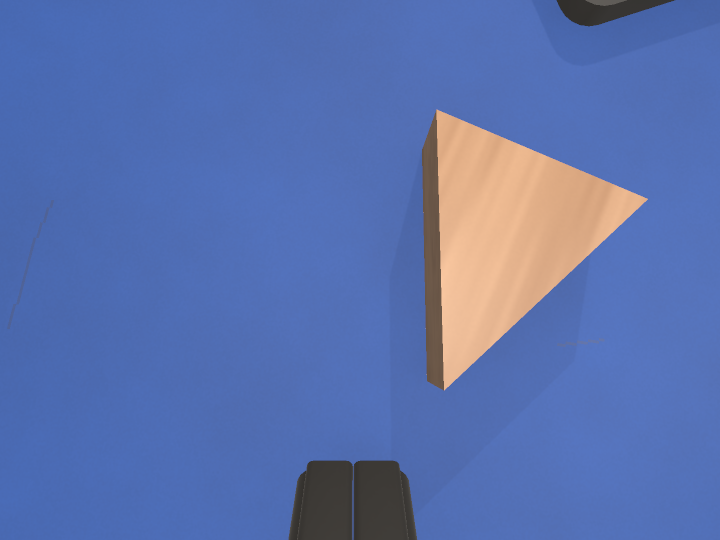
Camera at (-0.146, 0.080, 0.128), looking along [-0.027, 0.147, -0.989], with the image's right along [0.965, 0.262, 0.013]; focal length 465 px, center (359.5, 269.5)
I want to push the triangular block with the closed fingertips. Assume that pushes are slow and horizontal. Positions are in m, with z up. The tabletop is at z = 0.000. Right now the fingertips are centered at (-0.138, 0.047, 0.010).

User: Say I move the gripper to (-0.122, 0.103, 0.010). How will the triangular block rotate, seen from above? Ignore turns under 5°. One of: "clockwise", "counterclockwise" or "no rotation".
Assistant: counterclockwise
